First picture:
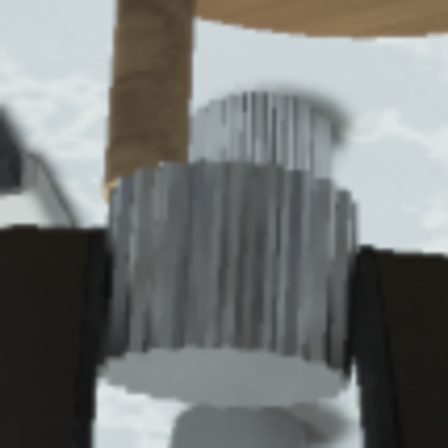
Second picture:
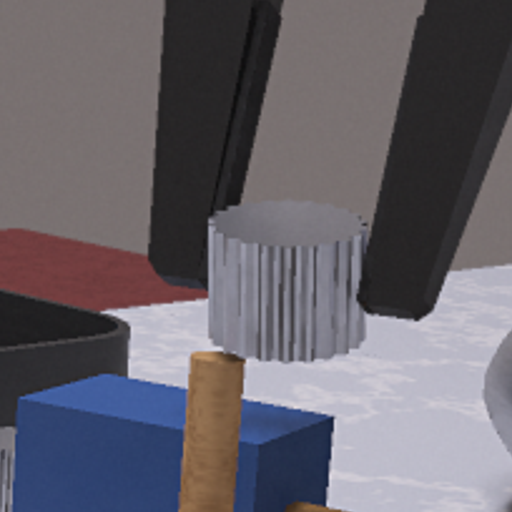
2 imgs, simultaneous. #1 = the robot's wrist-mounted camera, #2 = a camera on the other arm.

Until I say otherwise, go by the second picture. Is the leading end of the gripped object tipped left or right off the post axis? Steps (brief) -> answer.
Leading end at (286, 335)
10 mm back along its center line: (287, 258)
If it were straight, that would be at (293, 255)
The difference has a component of 5.5 px left
At about 8.18 px/mm, that's 5.5 / 8.18 = 0.7 mm
Its rear end leans asin(0.7 / 10) = 4° that way, so its leading end points right
Answer: right
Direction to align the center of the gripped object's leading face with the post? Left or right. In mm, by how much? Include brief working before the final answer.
Leading end at (286, 335), post at (218, 356)
Gap along the axis ≈ 2.9 mm
Pushed straight on, it lands at (284, 358)
Its miss has a component of 66.3 px right
Scale that way ≈ 8.1 px/mm
Offset = 66.3 / 8.1 = 8.2 mm
Answer: left, 8.2 mm
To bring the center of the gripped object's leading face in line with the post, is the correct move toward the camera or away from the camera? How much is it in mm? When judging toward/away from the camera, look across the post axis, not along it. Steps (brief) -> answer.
The second picture: leading end at (286, 335), post at (218, 356)
The first picture: leading end at (234, 201), post at (144, 196)
Let g be the gap along the axis, d the offset away from the second picture's camera, and s the offset to the right in the second picture
s ≈ 8.2 mm
In the second picture it looks 3.3 mm out along the axis: 0.98 g + 0.19 d = 3.3
In the first picture it looks 0.0 mm out along the axis: 0.87 g - 0.47 d - 0.15 s = 0.0
Solving: g = 2.9 mm, d = 2.7 mm
Answer: toward, 2.7 mm
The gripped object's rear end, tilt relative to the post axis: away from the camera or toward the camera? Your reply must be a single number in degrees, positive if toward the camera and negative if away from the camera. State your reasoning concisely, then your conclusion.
Leading end at (286, 335)
10 mm back along its center line: (287, 258)
If it were straight, that would be at (293, 255)
The difference has a component of 2.0 px toward the camera
At about 1.18 px/mm, that's 2.0 / 1.18 = 1.7 mm
Its rear end leans asin(1.7 / 10) = 10° that way, so its leading end points away from the camera
Answer: 10
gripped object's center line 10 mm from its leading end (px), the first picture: (227, 323)
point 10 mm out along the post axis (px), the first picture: (138, 306)
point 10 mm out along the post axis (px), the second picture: (224, 275)
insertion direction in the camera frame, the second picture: [-0.09, 0.96, 0.27]
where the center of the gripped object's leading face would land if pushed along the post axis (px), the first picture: (235, 170)
